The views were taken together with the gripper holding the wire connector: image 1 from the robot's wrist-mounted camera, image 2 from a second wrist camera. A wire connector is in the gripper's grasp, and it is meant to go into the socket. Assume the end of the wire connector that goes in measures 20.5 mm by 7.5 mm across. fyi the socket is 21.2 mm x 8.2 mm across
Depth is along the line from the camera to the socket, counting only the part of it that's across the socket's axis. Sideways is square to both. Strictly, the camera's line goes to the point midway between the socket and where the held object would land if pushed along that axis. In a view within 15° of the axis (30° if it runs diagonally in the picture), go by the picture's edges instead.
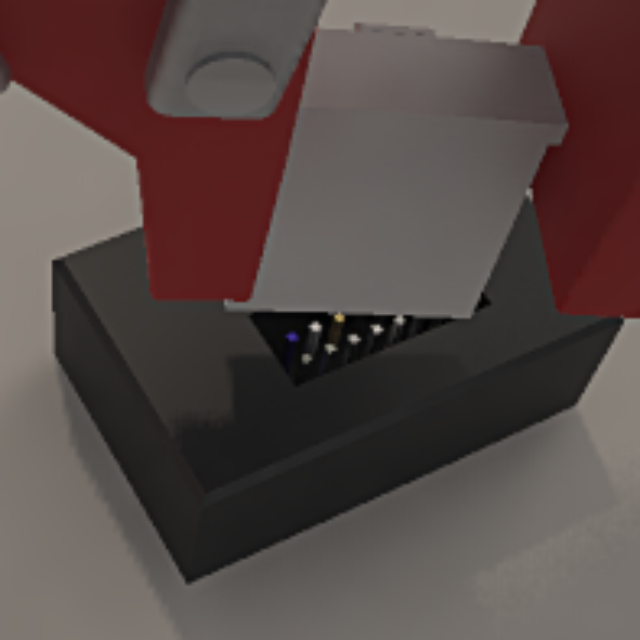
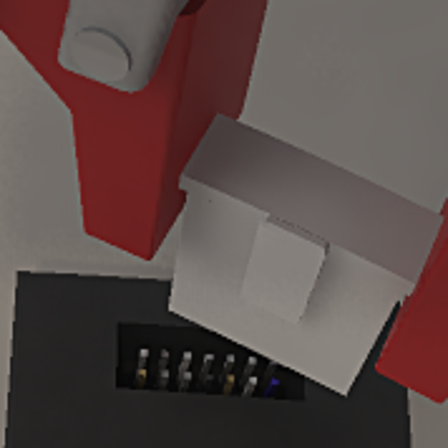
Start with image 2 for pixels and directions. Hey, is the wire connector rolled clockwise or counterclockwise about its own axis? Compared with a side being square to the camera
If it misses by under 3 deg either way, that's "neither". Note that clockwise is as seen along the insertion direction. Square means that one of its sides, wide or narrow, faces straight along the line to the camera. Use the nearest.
clockwise

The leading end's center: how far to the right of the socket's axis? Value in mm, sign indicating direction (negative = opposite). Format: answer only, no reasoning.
4.5

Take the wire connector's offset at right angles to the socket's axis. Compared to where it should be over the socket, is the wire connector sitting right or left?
right

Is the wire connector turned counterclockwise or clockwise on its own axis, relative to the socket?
clockwise

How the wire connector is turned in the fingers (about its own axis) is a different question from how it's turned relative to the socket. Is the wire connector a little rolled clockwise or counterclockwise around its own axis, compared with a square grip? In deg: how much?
0.1 deg clockwise

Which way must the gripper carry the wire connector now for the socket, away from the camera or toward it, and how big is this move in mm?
Toward the camera, 2.3 mm.

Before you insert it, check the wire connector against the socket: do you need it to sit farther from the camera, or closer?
Closer

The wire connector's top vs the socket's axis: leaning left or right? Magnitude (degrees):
2.0 deg left

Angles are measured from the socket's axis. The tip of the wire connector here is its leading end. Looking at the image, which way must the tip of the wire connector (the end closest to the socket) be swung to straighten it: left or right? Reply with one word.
left
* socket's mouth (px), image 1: [372, 309]
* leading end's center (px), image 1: [344, 278]
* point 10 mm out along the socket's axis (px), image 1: [394, 240]
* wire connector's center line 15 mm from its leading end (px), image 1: [382, 158]
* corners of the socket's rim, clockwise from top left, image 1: [247, 315], [442, 238], [492, 304], [295, 387]
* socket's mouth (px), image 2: [211, 361]
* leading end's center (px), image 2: [270, 325]
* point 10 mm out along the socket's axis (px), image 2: [226, 318]
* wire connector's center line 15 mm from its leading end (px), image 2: [296, 249]
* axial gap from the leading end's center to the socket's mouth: 8.1 mm
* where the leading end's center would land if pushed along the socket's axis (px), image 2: [255, 359]
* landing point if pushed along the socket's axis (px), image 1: [329, 333]
